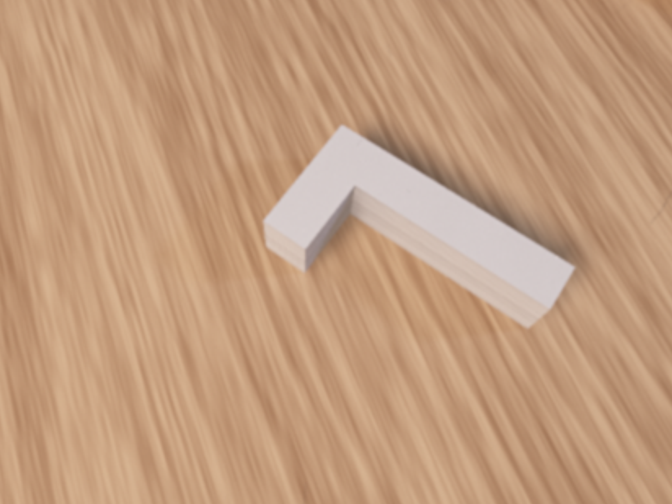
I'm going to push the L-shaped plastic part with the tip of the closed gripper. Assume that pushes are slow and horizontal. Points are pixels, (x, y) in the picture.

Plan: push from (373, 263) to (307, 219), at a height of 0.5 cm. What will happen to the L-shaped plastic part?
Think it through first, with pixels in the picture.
In the picture, it goes mostly left.
The center of mass is at (403, 223). Projected to the push's height, it's at (400, 230).
The push's line passes below the center of mass.
Pushing left, below the center of mass, turns it clockwise.
Answer: It slides, and turns clockwise by about 15° (seen from above).
